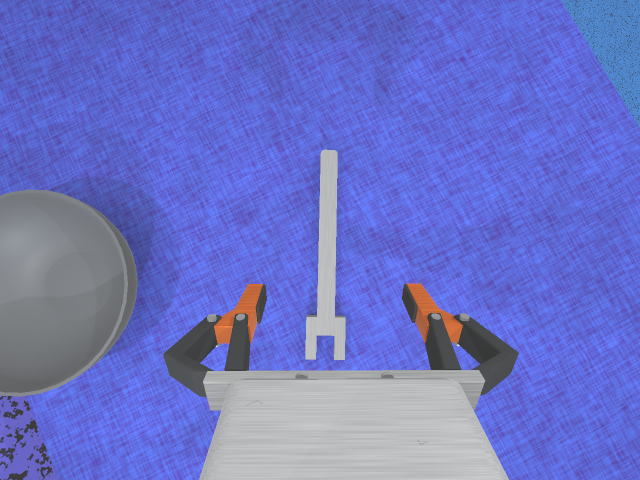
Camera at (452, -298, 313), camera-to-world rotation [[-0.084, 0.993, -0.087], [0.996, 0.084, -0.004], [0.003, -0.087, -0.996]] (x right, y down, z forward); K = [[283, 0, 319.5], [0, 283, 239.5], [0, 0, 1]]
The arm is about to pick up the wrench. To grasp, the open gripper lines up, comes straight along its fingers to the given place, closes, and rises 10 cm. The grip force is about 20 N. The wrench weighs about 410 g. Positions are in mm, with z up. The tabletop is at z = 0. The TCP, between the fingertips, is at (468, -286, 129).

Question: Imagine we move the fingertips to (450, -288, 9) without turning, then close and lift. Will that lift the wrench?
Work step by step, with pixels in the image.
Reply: Open fingertips: (287, 263) and (369, 262)
Their height above the table: 9 mm
Way in: clear.
The fingers overlap it by 6 mm from their tips.
Width at the pads: 18 mm
Once gripped, the pads press on it head-on.
Weight: about 410 g
Center of mass: (326, 261)
The pads can hold that.
Answer: Yes.

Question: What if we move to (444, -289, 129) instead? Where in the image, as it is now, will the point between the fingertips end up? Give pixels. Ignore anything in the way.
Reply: (332, 253)

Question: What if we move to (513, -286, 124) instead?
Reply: (328, 359)

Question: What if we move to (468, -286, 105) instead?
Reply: (332, 288)

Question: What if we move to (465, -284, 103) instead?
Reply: (335, 283)
